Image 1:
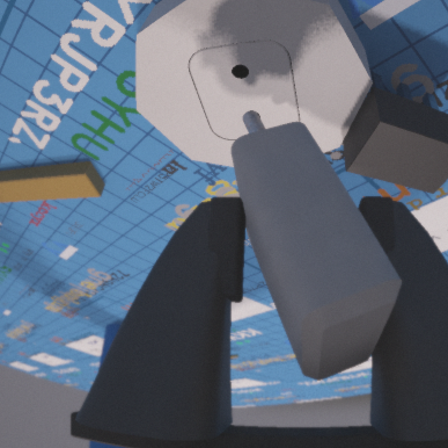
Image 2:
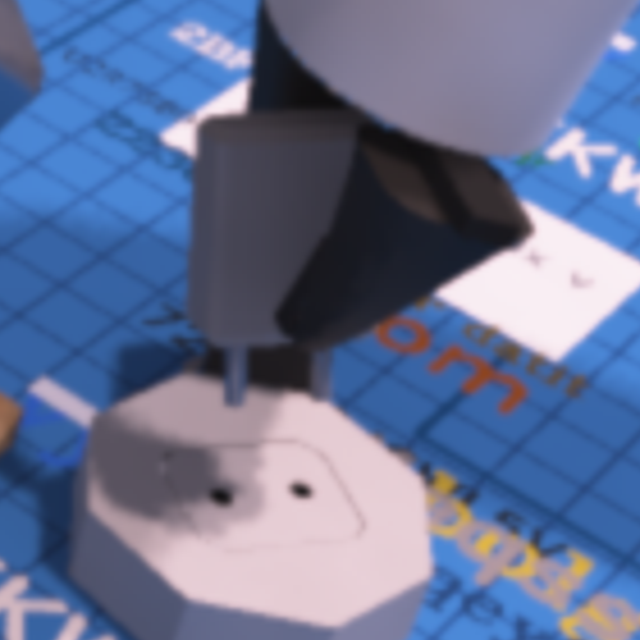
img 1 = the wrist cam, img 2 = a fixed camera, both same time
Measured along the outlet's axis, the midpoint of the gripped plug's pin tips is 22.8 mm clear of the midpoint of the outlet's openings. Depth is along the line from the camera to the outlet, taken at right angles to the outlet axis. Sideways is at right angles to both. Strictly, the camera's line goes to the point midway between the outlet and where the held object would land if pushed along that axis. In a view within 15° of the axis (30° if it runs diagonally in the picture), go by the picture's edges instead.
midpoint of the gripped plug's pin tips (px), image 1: x=253, y=142
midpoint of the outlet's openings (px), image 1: x=246, y=95
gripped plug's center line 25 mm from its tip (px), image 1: x=283, y=207
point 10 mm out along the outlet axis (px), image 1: x=243, y=115
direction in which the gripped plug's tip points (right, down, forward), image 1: [-0.36, -0.73, 0.59]
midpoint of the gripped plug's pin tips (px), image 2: x=277, y=402
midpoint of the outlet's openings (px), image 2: x=261, y=494
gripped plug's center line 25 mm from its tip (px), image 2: x=283, y=291
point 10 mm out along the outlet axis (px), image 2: x=272, y=460
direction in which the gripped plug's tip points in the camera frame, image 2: [0.00, 0.97, 0.26]
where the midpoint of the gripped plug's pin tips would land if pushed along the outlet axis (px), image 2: x=251, y=481
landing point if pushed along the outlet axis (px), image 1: x=259, y=92
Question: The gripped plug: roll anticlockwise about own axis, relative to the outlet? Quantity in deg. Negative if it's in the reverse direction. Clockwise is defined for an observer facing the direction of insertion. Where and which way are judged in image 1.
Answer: -6
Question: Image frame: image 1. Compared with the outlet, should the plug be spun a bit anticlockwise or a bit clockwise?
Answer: anticlockwise
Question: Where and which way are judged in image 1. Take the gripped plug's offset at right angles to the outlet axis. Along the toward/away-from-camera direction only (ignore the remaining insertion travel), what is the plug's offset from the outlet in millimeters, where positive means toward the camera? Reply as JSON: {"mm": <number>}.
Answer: {"mm": 1.8}
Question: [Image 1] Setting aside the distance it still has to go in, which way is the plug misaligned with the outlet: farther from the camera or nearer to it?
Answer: Nearer
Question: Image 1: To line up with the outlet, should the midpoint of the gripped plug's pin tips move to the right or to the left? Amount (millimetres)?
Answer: 3.8 mm left
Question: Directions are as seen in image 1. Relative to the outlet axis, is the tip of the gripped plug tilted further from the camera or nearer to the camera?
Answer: further
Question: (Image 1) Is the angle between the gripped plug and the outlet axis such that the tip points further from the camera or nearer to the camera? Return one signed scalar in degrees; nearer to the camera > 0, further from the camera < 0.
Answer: -8
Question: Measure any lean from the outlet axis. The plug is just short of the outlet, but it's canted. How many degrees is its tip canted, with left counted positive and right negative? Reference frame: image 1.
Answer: +20°
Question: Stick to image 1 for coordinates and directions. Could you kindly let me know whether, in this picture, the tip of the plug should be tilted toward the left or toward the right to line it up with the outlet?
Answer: The tip should be tilted toward the right.
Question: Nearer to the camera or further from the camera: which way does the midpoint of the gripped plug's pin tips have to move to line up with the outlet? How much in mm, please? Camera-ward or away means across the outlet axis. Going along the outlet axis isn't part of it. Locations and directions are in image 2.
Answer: 3.1 mm nearer
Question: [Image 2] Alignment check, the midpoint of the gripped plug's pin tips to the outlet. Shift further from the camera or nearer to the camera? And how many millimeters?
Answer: 3.1 mm nearer
